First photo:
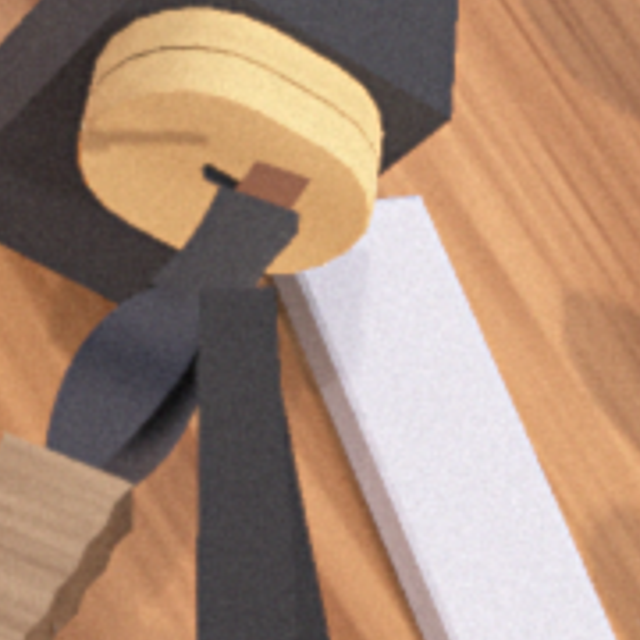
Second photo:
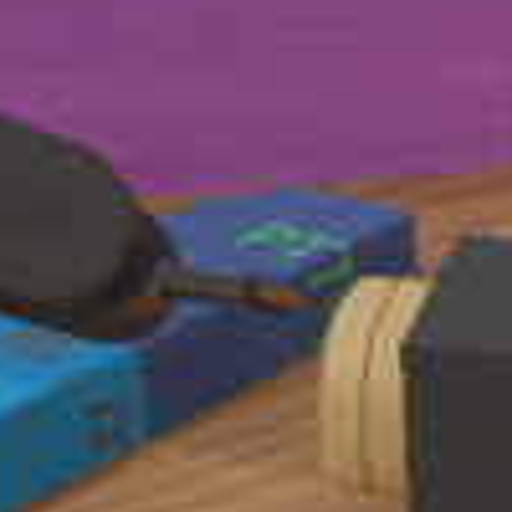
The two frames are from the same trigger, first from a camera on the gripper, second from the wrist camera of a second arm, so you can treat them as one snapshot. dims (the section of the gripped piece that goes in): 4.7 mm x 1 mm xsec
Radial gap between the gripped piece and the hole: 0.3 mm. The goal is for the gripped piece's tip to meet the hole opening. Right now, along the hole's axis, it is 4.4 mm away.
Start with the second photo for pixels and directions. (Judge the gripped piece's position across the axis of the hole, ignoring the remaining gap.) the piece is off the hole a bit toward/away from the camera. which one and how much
toward, 4 mm
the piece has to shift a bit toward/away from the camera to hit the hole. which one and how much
away, 4 mm
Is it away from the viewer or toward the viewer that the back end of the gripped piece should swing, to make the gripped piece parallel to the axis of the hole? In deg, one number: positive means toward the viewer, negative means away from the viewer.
20
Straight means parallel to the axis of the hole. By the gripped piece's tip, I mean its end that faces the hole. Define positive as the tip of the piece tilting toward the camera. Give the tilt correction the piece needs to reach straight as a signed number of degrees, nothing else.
-20
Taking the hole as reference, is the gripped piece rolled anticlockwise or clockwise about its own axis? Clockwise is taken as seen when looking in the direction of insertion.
Anticlockwise
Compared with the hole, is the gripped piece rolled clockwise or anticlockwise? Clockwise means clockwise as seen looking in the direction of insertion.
Anticlockwise
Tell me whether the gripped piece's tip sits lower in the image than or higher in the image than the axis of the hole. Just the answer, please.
Higher
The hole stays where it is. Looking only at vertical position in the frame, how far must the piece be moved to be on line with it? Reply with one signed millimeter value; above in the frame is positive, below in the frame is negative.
-8 mm
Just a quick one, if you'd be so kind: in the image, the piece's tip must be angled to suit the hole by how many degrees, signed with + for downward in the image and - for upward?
-4°
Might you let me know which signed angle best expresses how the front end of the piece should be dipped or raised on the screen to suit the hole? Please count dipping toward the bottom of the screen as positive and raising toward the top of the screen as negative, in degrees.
-4°
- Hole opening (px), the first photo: (228, 183)
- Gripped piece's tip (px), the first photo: (283, 173)
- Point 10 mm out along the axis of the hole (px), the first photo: (212, 279)
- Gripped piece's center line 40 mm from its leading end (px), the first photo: (25, 543)
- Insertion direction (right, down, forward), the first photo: [0.13, -0.75, 0.65]
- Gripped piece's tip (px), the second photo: (302, 301)
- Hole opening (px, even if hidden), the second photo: (350, 379)
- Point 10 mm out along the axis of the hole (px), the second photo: (255, 374)
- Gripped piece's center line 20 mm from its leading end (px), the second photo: (145, 279)
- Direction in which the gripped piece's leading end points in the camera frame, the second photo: [0.87, 0.20, -0.45]
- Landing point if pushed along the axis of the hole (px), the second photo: (344, 303)
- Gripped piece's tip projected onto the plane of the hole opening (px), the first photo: (289, 132)
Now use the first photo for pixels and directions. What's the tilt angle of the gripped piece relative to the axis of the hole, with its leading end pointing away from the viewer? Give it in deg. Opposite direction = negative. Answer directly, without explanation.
6
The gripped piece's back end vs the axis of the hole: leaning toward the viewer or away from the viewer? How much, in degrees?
Toward, 6°
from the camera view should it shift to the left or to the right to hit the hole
to the left
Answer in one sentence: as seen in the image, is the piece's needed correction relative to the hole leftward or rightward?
Its needed correction is leftward.
